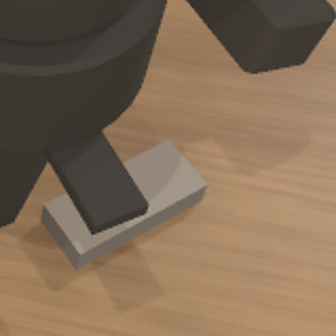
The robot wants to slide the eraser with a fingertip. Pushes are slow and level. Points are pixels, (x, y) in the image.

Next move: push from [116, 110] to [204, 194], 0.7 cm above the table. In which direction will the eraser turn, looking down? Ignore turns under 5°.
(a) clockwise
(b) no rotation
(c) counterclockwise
a
